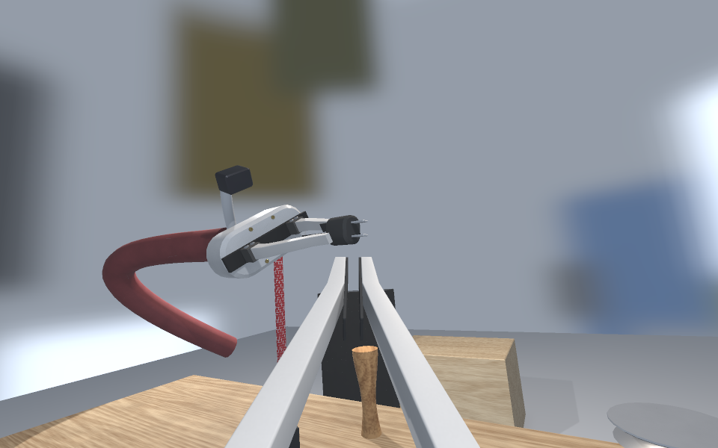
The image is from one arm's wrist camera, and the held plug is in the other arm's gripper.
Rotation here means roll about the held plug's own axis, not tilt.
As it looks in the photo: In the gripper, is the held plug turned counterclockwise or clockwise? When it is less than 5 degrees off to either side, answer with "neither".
clockwise
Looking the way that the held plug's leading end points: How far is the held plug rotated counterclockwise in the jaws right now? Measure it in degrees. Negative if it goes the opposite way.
29
